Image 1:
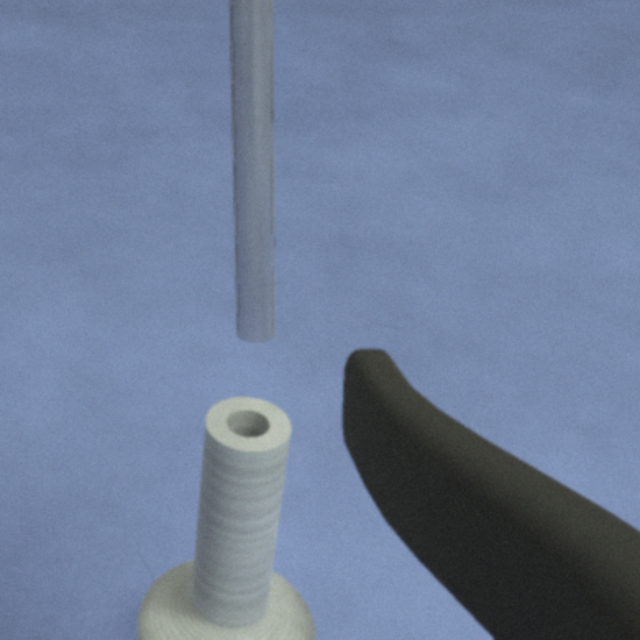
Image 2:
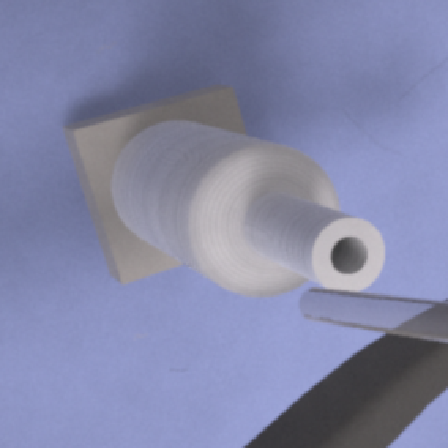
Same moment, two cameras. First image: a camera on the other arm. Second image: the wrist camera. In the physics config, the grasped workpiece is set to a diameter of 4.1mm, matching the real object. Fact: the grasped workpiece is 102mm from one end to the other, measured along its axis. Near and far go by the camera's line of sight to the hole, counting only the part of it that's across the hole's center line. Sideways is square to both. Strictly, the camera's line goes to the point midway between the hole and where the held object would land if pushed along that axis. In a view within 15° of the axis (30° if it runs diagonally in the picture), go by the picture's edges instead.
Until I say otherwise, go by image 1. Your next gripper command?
Swing the grasped workpiece's rear end 6.1° right and 6.4° toward the camera, pivoting on its tip. Shift the grasped workpiece 13.1 mm away from the camera. Then guide it straight in.
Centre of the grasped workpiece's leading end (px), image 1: [255, 334]
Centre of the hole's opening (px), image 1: [248, 423]
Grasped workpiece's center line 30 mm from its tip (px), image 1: [252, 52]
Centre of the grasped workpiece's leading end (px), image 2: [314, 304]
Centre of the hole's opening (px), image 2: [349, 255]
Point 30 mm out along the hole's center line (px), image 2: [441, 293]
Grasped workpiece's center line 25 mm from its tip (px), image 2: [418, 317]
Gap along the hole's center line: 22.4 mm
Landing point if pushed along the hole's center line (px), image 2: [256, 273]
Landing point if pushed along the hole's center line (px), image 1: [238, 494]
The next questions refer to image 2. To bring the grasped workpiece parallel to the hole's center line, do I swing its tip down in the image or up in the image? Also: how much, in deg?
Up, 8.7°
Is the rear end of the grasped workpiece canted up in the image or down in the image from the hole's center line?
Up
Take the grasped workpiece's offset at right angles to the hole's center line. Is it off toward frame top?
No
